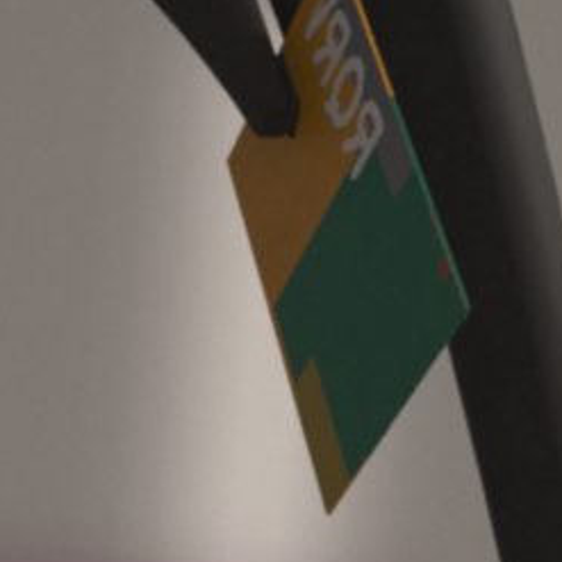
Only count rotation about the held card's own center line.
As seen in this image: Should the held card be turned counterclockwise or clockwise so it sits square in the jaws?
Counterclockwise
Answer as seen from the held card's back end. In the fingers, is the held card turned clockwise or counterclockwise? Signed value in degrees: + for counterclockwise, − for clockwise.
+14
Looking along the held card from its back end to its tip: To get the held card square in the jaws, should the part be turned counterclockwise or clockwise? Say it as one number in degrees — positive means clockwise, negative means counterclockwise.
+14
